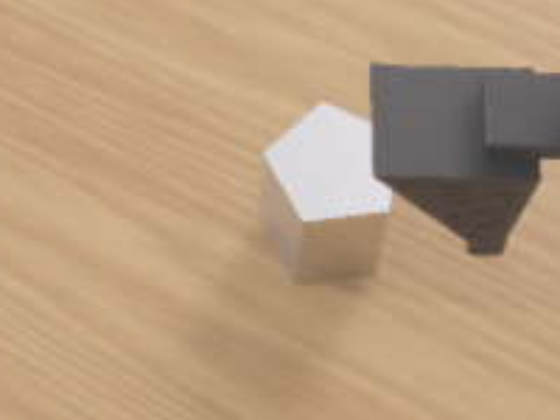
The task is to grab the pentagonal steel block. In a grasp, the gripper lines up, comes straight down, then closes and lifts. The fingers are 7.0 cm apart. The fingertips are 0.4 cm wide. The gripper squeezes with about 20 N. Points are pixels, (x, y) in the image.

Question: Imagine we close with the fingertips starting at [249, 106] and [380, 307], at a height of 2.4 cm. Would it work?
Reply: Yes.
